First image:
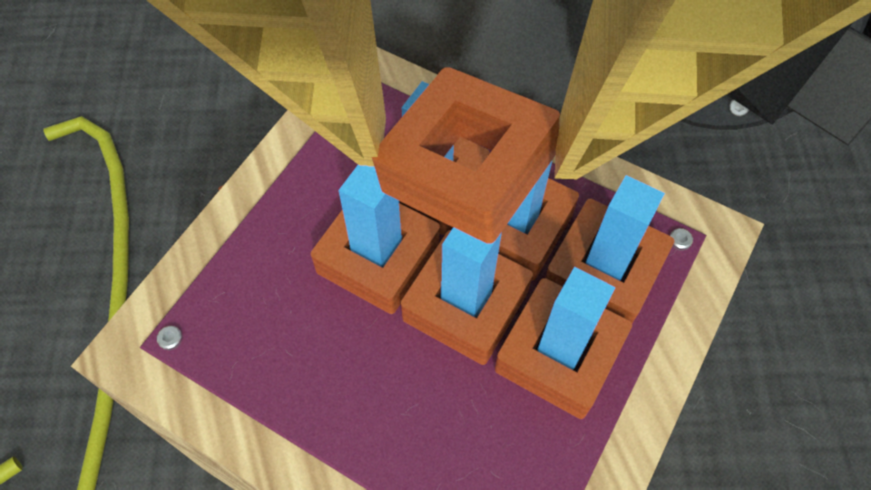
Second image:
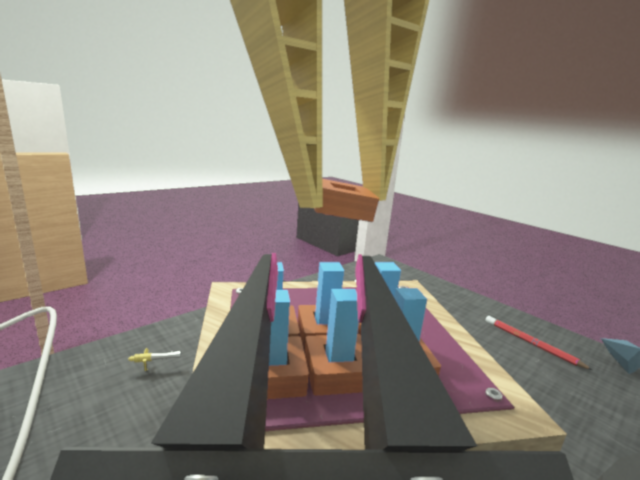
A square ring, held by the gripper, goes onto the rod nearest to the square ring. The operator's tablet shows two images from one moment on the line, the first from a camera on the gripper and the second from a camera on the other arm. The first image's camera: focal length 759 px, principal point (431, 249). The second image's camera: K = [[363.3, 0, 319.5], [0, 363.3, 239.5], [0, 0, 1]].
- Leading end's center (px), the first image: (469, 170)
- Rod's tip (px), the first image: (472, 237)
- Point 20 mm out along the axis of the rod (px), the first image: (477, 185)
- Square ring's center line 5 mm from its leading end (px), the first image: (467, 152)
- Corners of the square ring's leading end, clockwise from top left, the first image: (450, 102), (560, 149), (491, 247), (378, 191)
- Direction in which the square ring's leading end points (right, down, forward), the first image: [0.12, 0.52, 0.85]
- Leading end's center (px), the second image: (339, 210)
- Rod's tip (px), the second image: (331, 266)
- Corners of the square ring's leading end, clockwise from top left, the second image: (309, 198), (360, 208), (374, 223), (315, 212)
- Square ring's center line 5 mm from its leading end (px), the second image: (342, 198)
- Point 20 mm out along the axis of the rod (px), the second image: (335, 222)
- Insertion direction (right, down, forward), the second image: [-0.08, 0.94, 0.33]
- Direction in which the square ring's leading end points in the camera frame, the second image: [-0.21, 0.93, 0.30]
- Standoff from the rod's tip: 25.2 mm
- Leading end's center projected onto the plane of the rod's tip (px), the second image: (334, 265)
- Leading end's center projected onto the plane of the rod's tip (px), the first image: (464, 237)

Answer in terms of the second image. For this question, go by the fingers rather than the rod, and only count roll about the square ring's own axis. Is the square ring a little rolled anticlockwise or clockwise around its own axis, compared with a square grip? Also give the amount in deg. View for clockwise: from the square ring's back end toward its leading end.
Clockwise, 29°

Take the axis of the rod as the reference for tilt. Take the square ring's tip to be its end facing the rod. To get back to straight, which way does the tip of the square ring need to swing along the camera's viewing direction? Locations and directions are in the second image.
Away from the camera

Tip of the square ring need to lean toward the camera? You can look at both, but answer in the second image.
No

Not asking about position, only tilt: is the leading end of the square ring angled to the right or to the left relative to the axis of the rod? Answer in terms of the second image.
Left

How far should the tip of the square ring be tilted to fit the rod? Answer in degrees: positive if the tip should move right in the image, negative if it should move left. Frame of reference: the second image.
+8°

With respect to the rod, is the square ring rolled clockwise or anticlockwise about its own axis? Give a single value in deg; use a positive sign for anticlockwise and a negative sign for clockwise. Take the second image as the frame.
-3

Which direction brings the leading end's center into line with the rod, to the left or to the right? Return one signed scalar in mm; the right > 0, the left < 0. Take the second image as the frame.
-1.1

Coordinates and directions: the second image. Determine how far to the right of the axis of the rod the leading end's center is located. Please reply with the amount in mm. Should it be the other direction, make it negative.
1.1

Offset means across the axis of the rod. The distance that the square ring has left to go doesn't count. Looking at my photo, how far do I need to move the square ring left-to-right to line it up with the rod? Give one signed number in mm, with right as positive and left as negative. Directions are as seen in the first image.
+1.6 mm

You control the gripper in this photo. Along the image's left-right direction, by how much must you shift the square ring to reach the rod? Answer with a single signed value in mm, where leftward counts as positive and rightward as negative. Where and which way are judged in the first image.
-1.6 mm
